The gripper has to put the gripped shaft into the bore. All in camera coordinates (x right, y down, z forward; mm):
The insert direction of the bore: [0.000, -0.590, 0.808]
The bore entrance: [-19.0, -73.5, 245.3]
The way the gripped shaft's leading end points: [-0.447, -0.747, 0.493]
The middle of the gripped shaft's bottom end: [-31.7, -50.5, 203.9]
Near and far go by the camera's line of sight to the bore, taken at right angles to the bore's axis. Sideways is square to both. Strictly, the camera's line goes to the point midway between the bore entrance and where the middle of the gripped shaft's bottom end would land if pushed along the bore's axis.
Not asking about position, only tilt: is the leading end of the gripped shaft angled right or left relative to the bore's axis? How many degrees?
Left, 31°

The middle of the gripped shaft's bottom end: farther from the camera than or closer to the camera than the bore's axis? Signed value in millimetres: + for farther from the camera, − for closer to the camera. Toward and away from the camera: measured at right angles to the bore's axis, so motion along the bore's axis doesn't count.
-1.9

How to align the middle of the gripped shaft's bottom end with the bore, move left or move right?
Right

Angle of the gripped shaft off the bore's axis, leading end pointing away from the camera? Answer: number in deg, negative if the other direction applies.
-11
